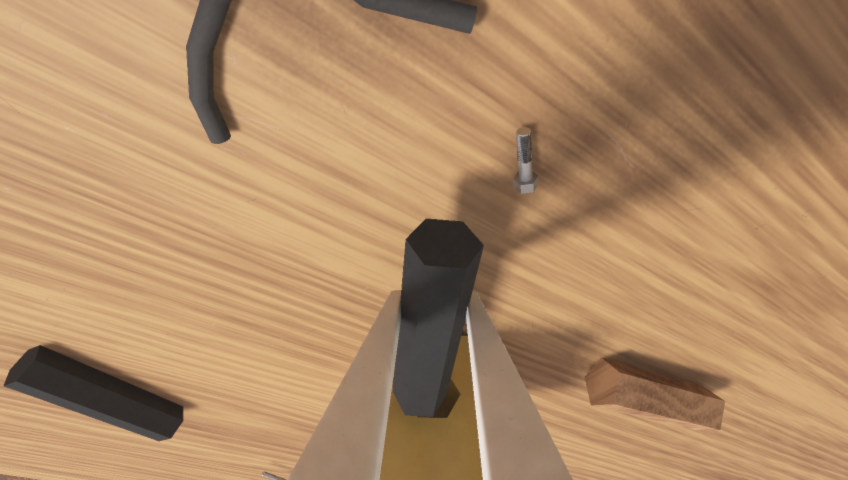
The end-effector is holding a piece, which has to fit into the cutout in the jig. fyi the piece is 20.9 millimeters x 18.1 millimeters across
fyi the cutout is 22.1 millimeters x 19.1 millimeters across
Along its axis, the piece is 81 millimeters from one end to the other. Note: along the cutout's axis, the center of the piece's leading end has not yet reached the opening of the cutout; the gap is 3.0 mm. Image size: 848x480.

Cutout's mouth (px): (432, 393)
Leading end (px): (419, 393)
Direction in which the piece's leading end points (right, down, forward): [-0.10, 0.72, 0.68]
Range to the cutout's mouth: 18.8 cm
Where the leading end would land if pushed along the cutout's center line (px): (419, 396)
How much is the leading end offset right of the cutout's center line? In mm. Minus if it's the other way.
-5.0
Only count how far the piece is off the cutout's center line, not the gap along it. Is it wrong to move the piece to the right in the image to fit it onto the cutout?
No
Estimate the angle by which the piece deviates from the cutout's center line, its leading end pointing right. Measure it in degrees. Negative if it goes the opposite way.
-3
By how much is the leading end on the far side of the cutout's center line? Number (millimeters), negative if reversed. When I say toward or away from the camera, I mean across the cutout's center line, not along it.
-1.9
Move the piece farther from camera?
Yes
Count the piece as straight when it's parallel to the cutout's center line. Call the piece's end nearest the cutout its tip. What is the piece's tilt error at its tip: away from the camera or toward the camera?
The tip is off by 5° toward the camera.
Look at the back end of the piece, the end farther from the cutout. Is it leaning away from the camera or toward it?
Away
